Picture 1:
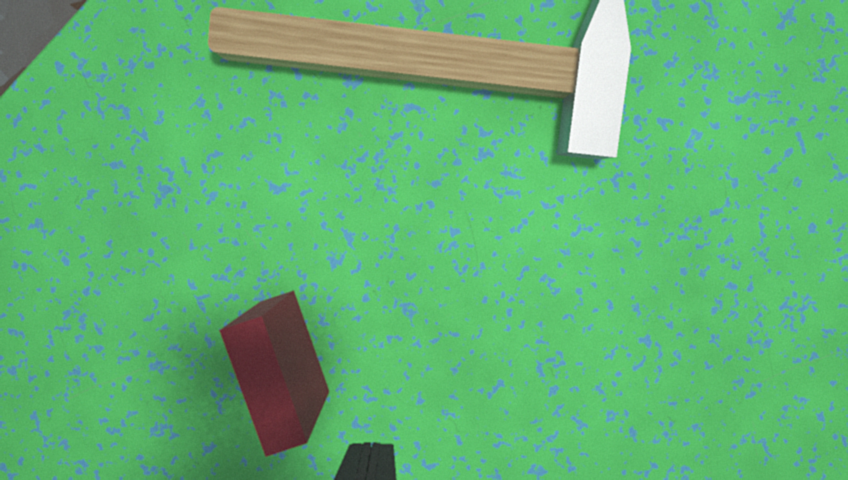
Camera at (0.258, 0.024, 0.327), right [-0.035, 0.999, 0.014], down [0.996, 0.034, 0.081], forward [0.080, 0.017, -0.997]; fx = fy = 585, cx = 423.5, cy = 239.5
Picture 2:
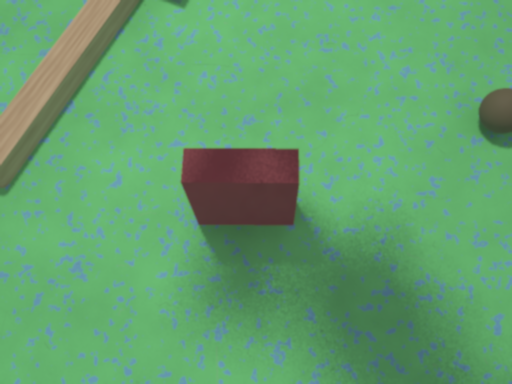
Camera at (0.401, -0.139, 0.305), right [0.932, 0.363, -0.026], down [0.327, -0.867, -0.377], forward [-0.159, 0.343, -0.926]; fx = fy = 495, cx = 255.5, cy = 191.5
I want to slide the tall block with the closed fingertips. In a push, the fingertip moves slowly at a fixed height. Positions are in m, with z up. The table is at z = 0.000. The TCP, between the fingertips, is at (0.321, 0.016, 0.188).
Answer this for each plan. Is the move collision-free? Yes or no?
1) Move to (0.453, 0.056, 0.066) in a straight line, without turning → Yes
